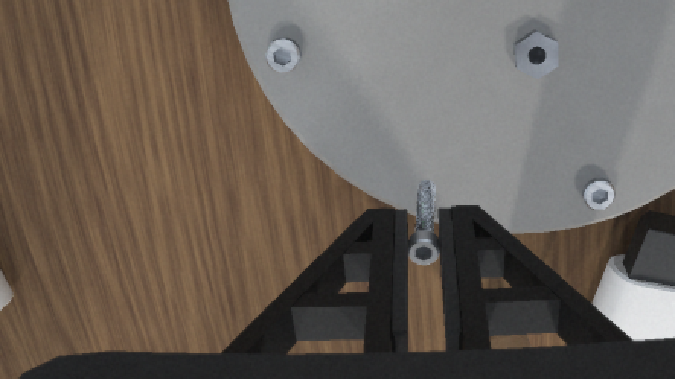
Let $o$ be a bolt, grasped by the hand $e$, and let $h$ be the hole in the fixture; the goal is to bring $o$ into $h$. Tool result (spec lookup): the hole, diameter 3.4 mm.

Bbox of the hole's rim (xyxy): [528, 46, 546, 64]
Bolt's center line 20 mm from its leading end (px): (423, 252)
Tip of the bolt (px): (426, 186)
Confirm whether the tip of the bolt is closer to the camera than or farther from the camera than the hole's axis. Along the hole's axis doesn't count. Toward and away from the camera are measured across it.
Farther
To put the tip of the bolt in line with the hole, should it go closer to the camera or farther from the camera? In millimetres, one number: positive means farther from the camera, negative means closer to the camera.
-12.9
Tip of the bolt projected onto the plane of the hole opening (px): (426, 145)
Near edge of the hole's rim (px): (535, 46)
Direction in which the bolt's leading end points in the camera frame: [0.03, -0.47, 0.88]
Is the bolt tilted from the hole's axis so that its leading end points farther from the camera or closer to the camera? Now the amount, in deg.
Closer, 3°
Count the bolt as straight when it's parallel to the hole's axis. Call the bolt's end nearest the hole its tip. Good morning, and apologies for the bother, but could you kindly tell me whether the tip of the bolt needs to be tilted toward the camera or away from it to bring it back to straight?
Away
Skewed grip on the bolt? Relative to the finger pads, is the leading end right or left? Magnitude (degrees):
Right, 3°
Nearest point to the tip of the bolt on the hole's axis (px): (553, 86)
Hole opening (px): (537, 55)
